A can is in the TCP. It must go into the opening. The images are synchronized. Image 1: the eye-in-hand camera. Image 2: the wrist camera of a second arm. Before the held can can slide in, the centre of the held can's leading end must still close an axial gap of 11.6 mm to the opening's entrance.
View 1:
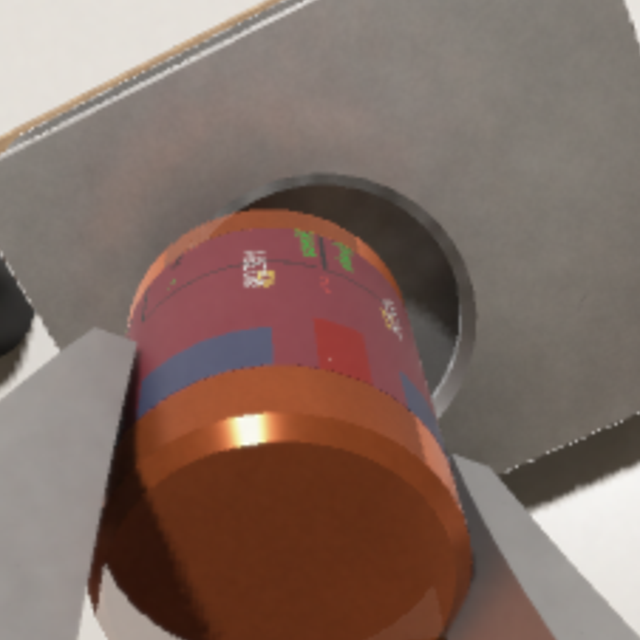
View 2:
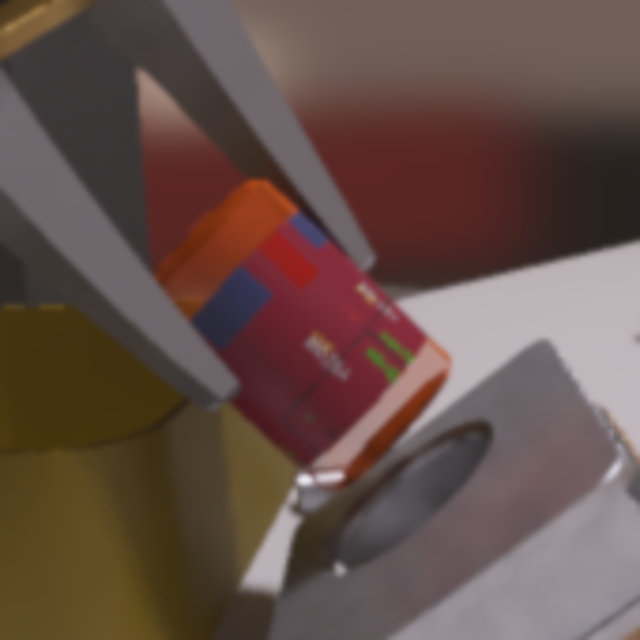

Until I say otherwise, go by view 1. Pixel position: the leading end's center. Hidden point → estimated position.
(268, 336)
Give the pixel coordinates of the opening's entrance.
(320, 330)
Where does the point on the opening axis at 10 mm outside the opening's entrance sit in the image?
(325, 351)
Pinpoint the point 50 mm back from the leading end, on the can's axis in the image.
(278, 539)
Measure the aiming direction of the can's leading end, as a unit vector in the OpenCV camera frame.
[-0.04, -0.52, 0.85]
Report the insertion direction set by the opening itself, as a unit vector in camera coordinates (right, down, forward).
[-0.05, -0.39, 0.92]
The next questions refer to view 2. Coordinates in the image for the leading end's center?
(393, 429)
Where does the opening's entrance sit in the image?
(403, 494)
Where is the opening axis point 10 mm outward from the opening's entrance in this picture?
(374, 460)
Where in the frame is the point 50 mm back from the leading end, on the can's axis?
(225, 271)
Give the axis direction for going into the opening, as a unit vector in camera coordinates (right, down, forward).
[0.62, 0.75, 0.23]
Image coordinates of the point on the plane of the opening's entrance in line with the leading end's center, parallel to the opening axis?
(425, 468)
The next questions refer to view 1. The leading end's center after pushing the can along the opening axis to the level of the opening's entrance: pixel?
(266, 312)
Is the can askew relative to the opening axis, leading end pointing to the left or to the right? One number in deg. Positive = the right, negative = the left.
1.3
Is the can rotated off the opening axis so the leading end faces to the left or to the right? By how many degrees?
Right, 1.3 degrees
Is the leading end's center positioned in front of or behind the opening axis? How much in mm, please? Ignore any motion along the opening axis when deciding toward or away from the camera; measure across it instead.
In front, 4 mm
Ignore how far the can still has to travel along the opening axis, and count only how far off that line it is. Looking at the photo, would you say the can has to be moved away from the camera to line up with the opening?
Yes
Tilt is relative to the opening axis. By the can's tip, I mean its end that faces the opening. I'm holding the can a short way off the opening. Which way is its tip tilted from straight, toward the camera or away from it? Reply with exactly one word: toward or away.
toward
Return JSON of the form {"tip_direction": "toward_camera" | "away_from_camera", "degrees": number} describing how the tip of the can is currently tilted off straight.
{"tip_direction": "toward_camera", "degrees": 8.3}
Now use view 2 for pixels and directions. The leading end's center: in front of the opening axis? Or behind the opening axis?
Behind
